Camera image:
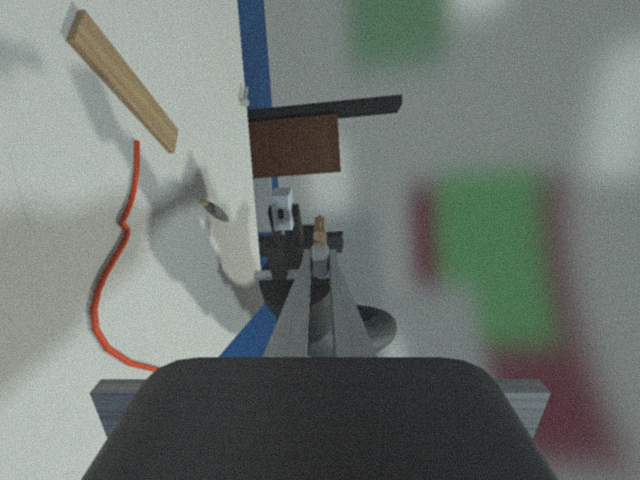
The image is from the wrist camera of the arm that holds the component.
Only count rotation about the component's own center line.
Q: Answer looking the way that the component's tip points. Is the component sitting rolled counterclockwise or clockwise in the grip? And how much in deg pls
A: 0 deg
